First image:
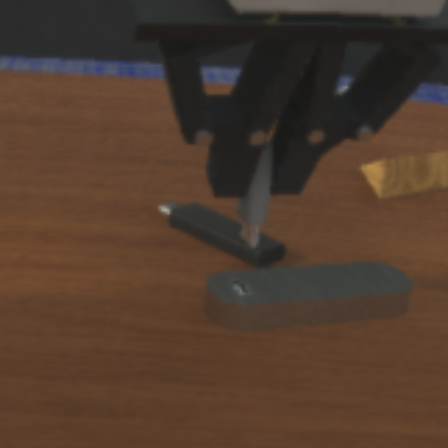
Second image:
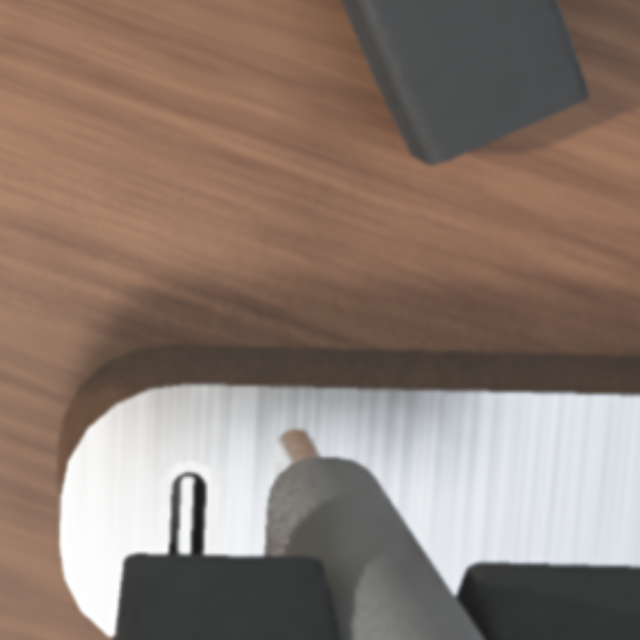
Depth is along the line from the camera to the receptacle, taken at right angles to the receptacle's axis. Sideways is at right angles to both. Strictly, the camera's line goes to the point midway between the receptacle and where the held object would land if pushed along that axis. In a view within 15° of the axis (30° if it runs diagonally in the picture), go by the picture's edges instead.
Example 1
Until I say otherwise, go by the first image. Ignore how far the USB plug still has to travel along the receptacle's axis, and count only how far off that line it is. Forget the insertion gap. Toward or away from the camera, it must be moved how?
Toward the camera
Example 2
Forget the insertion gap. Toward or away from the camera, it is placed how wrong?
Too far away from the camera
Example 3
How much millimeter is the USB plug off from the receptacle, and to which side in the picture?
1.0 mm to the right
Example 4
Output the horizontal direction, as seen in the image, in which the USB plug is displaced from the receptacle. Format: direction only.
right
